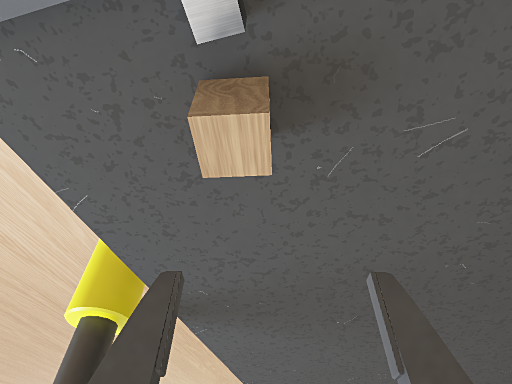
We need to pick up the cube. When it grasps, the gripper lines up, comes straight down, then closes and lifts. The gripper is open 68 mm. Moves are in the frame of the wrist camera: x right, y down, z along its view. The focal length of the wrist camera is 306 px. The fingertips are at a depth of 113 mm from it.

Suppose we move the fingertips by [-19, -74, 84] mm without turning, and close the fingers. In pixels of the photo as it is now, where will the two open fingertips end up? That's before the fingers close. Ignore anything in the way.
[184, 124] and [289, 123]

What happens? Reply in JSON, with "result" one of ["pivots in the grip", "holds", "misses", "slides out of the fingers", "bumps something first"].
{"result": "holds"}
